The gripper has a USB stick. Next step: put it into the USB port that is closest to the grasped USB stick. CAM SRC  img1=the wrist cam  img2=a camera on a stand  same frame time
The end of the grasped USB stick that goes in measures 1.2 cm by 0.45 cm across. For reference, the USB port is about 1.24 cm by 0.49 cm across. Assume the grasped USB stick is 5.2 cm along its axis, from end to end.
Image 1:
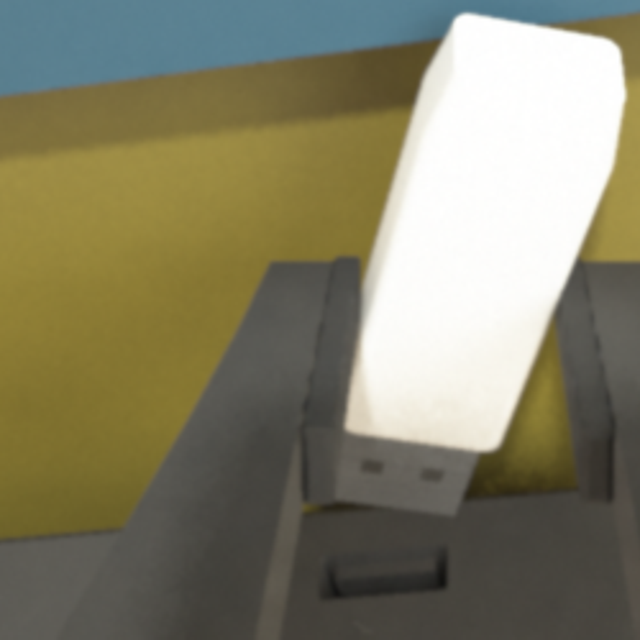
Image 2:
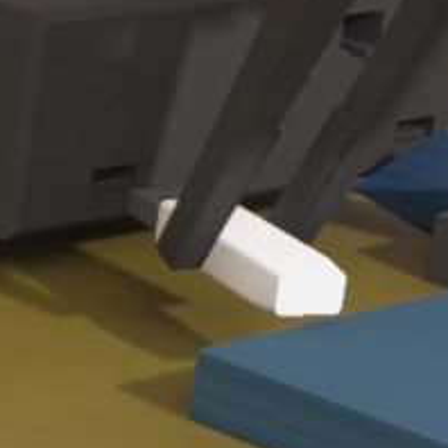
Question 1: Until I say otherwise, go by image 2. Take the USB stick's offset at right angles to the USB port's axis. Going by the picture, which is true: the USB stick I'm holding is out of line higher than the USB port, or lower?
lower

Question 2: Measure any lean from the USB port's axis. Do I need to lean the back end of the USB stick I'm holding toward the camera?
No.

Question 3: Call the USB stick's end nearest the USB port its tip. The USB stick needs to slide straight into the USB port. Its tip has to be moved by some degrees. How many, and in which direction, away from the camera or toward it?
20.7 degrees, toward the camera.

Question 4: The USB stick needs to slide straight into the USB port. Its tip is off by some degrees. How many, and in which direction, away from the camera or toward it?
20.7 degrees, away from the camera.

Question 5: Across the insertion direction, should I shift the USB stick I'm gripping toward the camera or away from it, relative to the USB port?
I should shift it away from the camera.

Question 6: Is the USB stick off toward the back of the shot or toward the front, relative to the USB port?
Toward the front

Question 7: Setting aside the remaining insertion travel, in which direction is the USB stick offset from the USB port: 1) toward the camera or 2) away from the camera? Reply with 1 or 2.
1

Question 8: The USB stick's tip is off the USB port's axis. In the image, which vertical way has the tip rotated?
Up

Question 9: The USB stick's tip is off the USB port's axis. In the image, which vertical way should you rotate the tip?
Down
